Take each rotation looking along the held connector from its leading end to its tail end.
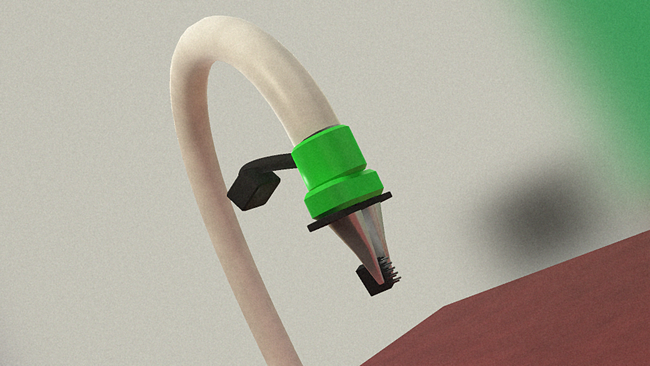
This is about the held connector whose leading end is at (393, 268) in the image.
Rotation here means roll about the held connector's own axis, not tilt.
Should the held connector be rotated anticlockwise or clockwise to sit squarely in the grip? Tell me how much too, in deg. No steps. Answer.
clockwise, 13.6°

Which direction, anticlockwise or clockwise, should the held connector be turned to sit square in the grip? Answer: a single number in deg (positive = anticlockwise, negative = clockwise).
-13.6
